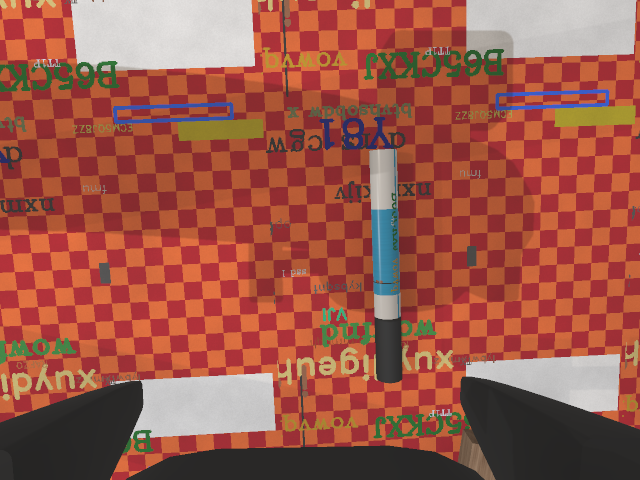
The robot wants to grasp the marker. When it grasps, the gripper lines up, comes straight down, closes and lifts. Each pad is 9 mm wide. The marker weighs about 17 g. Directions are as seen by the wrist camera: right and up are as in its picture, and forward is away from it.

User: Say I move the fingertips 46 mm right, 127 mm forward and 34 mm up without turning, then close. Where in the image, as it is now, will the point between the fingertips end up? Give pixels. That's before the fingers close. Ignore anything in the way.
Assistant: (387, 265)

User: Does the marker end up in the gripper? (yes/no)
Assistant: yes
